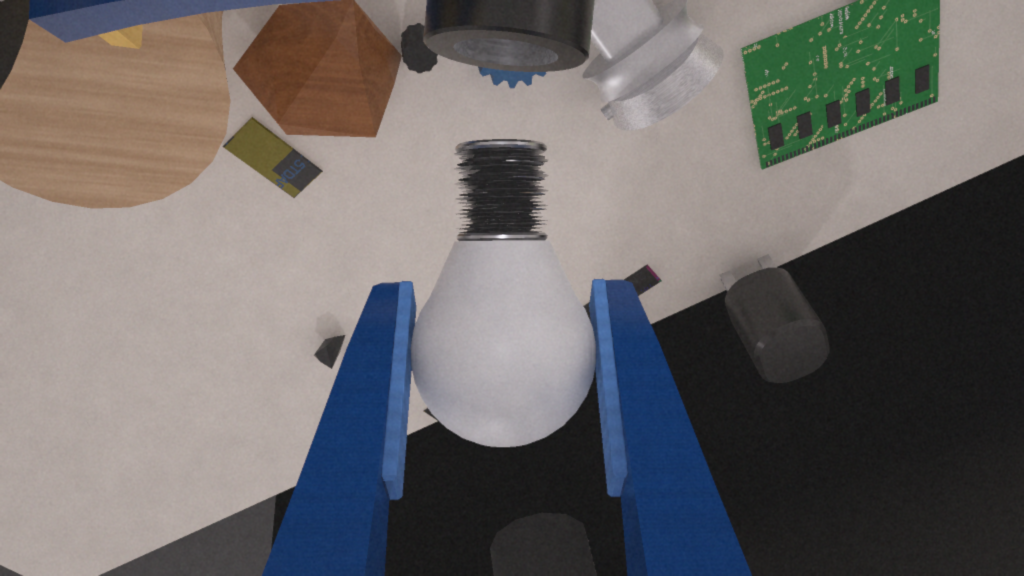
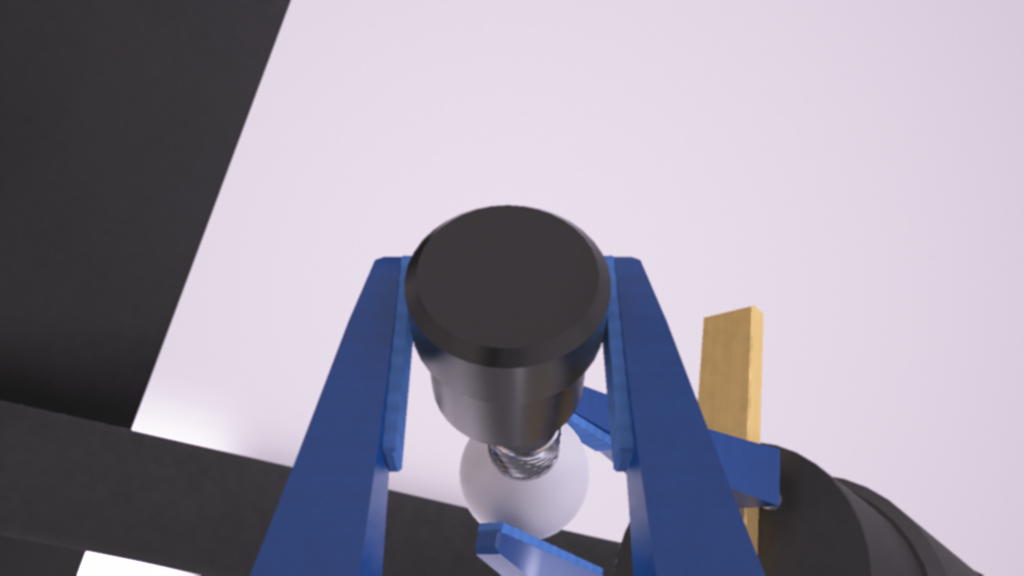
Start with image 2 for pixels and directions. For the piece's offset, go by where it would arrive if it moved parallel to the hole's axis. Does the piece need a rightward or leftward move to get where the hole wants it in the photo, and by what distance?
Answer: Leftward, 2.3 mm
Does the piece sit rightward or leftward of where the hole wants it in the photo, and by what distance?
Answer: Rightward, 2.3 mm
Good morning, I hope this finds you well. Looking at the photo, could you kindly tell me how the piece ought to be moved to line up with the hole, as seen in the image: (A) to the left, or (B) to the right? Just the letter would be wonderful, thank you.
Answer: A
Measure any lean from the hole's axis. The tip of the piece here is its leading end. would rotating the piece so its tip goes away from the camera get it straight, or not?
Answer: yes
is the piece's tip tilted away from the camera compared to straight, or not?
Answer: no
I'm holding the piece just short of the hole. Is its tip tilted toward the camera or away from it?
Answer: Toward the camera.
